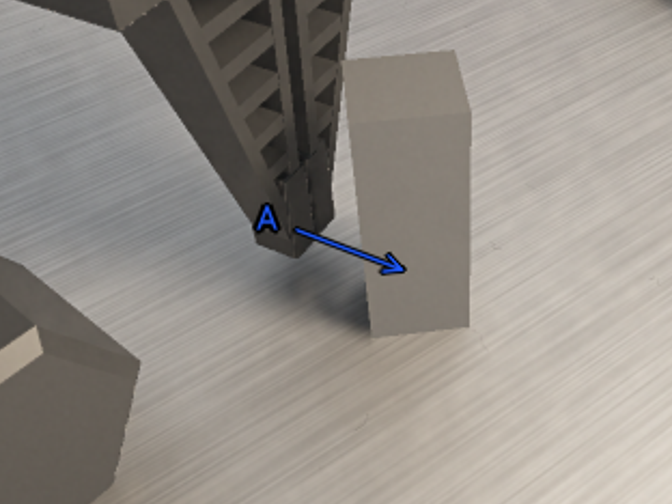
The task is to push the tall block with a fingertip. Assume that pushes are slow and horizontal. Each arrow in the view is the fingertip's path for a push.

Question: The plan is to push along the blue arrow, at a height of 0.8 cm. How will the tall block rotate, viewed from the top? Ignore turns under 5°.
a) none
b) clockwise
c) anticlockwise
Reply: b
